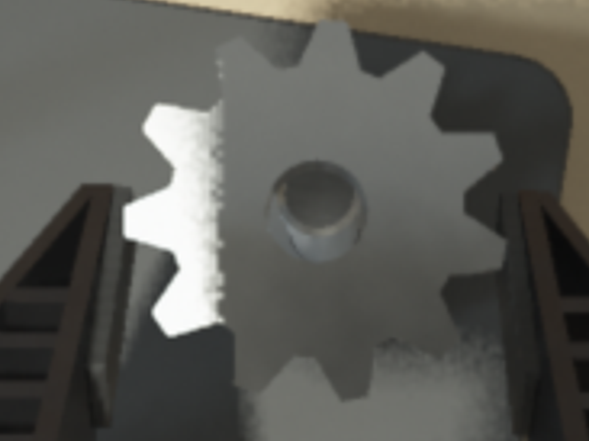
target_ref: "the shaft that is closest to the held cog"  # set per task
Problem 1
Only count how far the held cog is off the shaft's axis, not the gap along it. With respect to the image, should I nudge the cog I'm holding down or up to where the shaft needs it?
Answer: up
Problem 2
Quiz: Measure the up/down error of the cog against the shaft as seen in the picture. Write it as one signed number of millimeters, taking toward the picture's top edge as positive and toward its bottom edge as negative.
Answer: -3.4 mm
